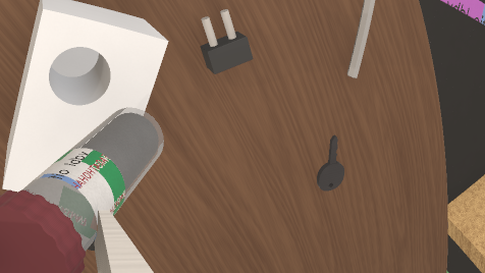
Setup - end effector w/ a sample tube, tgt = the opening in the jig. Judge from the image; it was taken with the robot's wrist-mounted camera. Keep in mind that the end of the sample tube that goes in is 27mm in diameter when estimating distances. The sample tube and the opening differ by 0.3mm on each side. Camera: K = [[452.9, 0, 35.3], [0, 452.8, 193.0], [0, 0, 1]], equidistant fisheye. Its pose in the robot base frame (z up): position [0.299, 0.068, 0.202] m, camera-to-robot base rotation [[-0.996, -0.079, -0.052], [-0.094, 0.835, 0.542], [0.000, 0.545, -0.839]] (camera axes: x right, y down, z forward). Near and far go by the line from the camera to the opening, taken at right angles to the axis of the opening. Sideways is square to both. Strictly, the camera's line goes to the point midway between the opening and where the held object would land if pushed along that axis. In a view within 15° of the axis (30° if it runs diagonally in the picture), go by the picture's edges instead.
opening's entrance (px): (79, 76)
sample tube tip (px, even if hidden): (134, 136)
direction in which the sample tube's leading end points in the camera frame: [0.52, -0.46, 0.72]
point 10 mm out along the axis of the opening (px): (82, 84)
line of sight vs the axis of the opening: 19°
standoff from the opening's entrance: 1.99 cm
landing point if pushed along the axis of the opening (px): (126, 118)
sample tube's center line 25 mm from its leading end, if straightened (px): (146, 165)

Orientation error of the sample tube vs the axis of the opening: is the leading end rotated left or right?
right

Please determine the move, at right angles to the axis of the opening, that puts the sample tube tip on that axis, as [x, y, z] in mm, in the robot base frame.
[24.5, -17.6, 0.0]

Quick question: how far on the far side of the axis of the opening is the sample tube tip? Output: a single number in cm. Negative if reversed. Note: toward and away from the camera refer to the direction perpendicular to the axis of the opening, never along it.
2.72

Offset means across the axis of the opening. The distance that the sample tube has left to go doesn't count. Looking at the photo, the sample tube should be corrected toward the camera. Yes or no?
Yes

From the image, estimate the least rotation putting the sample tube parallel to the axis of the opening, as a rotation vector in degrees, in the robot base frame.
[2, -31, 0]

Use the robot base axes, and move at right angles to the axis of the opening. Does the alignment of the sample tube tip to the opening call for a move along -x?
no

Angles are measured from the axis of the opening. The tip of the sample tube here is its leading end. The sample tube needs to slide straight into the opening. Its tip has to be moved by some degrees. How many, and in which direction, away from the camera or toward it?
14 degrees, toward the camera.

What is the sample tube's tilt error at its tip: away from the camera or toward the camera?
The tip is off by 14° away from the camera.
